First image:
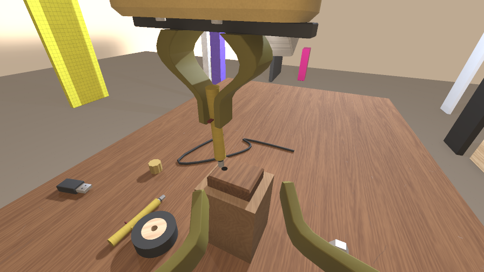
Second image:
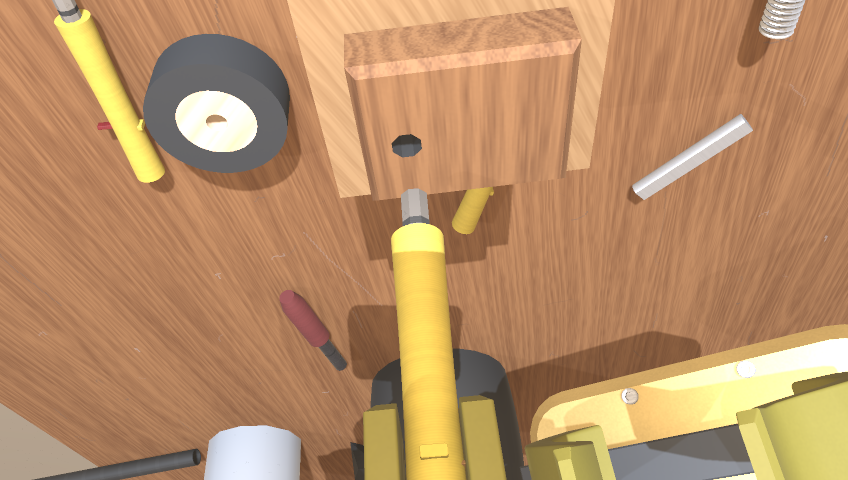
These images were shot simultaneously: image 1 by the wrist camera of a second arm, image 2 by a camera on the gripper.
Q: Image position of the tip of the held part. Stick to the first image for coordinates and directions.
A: [221, 165]

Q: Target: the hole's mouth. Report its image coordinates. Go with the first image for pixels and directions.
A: [224, 168]

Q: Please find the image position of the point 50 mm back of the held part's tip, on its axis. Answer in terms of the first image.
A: [215, 112]

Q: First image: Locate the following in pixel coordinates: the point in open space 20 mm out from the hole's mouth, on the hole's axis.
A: [224, 149]

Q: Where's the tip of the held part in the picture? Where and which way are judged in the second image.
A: [413, 196]

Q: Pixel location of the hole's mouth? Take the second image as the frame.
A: [406, 146]

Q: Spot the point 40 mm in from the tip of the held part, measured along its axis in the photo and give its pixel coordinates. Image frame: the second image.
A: [430, 407]

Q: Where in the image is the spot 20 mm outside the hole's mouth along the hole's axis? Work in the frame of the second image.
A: [414, 227]

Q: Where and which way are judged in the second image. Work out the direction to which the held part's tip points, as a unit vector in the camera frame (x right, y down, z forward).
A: [-0.07, -0.81, 0.58]

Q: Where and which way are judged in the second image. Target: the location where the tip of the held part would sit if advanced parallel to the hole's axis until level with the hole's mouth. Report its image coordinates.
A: [411, 168]

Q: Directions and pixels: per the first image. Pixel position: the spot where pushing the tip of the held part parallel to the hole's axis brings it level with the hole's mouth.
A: [221, 172]

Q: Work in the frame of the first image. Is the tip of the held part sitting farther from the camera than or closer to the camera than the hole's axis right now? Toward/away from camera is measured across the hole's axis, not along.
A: closer

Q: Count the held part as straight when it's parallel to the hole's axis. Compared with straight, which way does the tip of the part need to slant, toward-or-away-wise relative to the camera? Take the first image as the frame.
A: Toward the camera

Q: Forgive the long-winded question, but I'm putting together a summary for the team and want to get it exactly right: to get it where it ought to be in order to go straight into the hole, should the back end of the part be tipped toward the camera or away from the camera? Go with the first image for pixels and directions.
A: Away
